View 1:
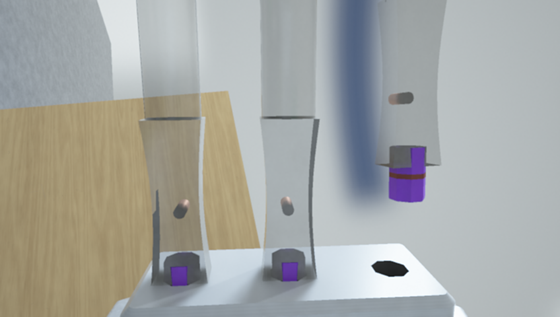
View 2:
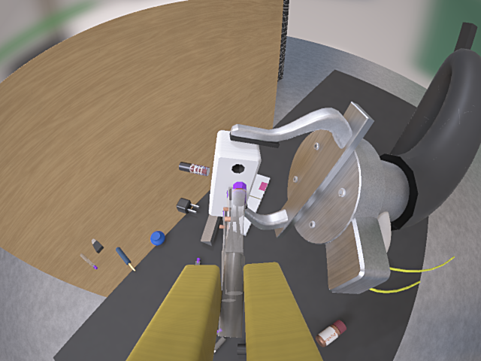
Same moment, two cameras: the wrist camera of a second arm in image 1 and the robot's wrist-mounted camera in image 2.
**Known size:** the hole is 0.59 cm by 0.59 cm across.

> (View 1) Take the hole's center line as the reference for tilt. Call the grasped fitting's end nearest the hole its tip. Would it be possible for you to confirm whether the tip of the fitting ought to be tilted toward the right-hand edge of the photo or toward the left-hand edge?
It ought to be tilted toward the left-hand edge.

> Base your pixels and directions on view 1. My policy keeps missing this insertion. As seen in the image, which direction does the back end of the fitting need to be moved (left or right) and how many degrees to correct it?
Right, 2 degrees

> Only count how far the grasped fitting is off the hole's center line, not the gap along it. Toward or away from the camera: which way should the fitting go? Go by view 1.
Toward the camera

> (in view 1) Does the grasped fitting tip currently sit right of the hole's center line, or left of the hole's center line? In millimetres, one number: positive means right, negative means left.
+2.0

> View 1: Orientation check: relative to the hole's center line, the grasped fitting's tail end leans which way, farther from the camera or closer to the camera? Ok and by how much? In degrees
4 degrees farther
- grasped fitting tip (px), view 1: x=406, y=198
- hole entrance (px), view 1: x=389, y=268
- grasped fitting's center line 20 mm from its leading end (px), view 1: x=409, y=75
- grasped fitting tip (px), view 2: x=239, y=185
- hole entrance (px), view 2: x=238, y=168
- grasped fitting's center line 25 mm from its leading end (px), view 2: x=236, y=240
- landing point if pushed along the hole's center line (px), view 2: x=238, y=165
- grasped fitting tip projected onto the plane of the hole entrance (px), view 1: x=402, y=267

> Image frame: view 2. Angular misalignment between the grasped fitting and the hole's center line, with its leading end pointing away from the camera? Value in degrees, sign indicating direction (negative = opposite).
+1
